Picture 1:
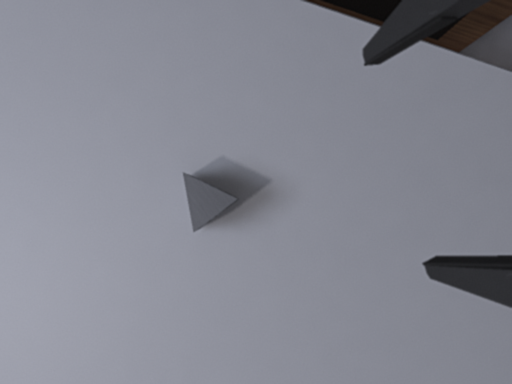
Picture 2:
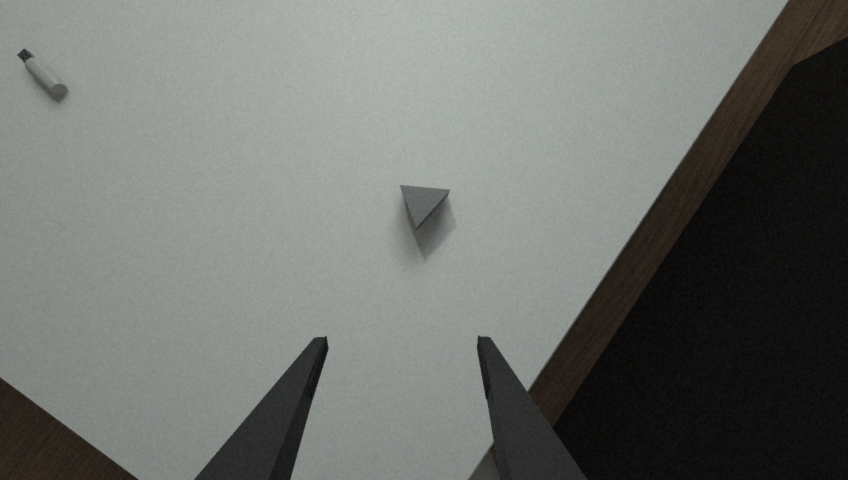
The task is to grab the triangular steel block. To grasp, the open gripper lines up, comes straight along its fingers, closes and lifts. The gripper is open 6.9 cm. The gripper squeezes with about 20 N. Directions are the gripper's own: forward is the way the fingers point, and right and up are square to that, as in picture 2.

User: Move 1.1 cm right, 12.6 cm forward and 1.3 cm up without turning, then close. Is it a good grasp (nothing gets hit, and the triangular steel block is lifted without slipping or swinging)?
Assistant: No.

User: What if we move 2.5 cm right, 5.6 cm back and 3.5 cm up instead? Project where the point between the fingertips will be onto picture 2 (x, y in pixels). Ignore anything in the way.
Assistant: (477, 383)

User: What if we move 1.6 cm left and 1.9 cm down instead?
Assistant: (369, 372)

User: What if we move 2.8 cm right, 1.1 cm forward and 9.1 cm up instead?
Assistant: (472, 138)

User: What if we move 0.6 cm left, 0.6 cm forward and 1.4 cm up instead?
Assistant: (390, 310)
